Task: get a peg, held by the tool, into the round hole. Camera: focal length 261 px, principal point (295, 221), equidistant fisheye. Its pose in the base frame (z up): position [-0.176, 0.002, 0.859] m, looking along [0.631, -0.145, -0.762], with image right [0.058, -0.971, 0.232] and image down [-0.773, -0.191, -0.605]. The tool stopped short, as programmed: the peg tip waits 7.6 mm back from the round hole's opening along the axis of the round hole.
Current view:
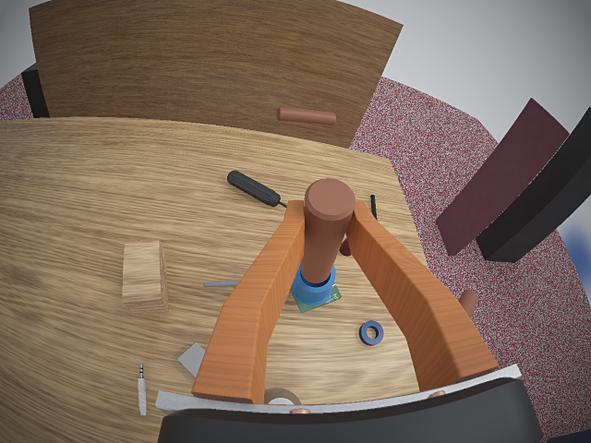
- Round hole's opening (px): (315, 272)
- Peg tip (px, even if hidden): (315, 269)
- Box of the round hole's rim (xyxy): [300, 258, 330, 287]
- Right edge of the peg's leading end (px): (327, 272)
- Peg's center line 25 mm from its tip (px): (317, 259)
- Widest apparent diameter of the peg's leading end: 25 px
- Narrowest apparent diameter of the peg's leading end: 24 px
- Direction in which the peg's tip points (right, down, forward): [0.00, 0.49, 0.87]
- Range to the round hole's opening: 24.3 cm
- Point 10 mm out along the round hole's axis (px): (316, 268)
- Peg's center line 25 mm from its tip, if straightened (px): (318, 257)
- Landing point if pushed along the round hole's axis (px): (314, 272)
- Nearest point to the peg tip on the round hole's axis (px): (316, 269)
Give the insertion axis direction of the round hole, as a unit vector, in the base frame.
[0.10, -0.20, -0.97]
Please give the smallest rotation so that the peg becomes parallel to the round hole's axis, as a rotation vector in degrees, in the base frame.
[1, 4, -1]
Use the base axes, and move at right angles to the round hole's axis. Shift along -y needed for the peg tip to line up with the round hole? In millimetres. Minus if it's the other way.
0.7
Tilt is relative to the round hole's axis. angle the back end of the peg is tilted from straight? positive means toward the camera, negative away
+4°
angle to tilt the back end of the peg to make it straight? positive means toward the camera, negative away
-4°
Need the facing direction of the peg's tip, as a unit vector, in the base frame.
[0.17, -0.22, -0.96]
